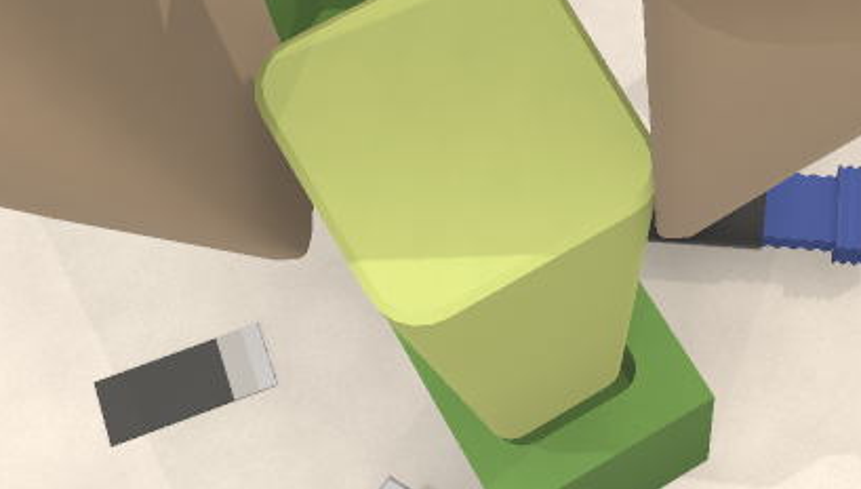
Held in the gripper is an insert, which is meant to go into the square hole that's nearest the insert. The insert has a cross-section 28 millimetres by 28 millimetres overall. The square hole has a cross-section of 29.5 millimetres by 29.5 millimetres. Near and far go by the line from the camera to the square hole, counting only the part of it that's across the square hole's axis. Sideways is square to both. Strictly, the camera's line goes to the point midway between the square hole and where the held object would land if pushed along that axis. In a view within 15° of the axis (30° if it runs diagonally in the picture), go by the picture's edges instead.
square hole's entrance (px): [541, 353]
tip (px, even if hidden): [528, 348]
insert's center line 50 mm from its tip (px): [512, 296]
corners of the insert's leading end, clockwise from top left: [433, 324], [553, 256], [623, 372], [503, 442]
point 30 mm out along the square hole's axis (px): [522, 296]
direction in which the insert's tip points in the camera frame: [-0.10, 0.15, 0.98]
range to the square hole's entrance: 22.9 cm
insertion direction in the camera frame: [-0.03, 0.32, 0.95]
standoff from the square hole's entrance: 3 mm
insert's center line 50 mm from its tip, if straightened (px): [489, 238]
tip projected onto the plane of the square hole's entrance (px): [530, 353]
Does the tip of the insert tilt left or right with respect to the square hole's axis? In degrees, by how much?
left, 1°
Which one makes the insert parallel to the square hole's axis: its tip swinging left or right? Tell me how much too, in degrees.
right, 1°
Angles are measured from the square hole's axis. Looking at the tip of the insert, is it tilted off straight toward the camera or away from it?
Away
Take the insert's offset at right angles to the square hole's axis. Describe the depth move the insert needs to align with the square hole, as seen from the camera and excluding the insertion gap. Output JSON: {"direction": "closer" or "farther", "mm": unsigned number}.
{"direction": "closer", "mm": 1}
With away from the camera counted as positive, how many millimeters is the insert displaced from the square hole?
1 mm
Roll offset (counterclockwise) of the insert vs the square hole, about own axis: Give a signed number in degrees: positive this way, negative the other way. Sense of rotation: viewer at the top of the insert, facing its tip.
0
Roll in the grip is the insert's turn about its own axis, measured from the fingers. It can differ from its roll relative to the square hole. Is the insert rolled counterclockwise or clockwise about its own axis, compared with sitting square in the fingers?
counterclockwise
